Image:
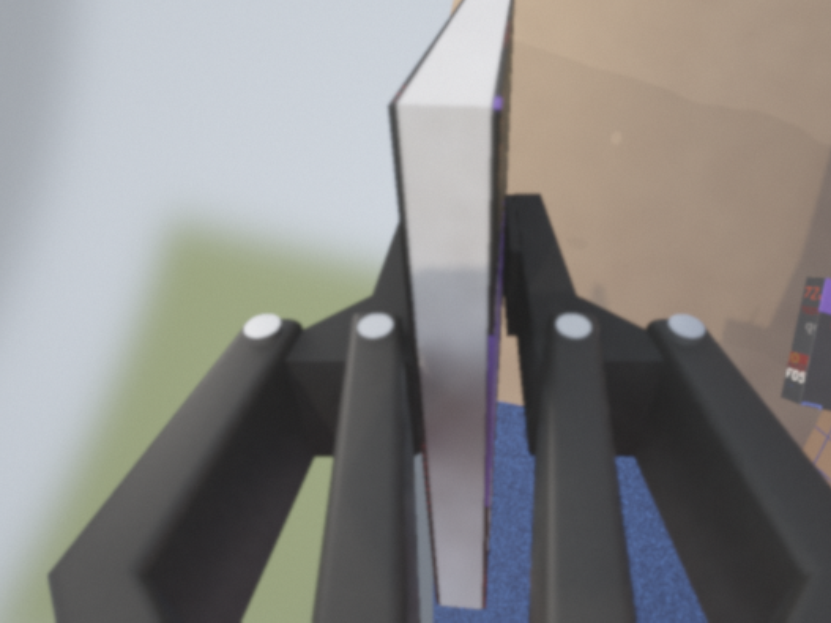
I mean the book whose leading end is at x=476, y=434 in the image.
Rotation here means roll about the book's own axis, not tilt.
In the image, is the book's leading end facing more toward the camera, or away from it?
away
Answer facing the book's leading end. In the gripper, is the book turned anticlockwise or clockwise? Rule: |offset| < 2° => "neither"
anticlockwise
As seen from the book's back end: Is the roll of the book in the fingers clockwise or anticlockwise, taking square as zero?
clockwise
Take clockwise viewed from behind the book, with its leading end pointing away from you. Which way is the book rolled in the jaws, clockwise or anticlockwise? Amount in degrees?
5° clockwise
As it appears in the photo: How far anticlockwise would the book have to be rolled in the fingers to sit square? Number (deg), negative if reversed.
+5
